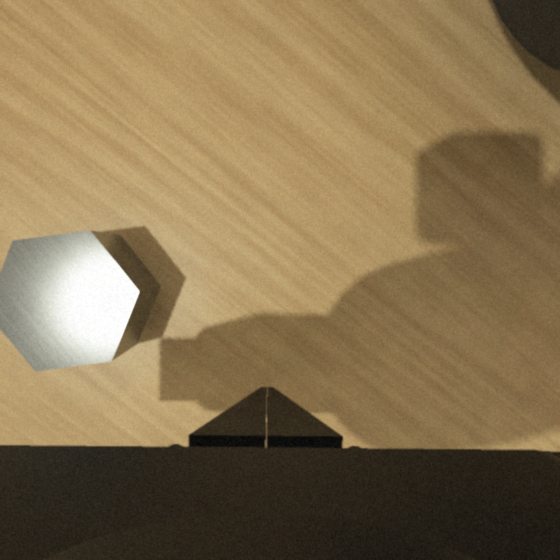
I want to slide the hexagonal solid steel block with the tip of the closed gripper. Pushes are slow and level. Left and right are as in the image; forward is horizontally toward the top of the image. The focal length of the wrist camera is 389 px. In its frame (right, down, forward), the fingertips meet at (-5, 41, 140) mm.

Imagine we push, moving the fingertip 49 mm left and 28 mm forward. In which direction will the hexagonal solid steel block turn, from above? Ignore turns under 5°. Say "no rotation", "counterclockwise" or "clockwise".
no rotation

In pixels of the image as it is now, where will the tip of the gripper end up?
(126, 317)

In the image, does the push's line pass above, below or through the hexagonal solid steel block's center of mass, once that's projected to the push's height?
Through it
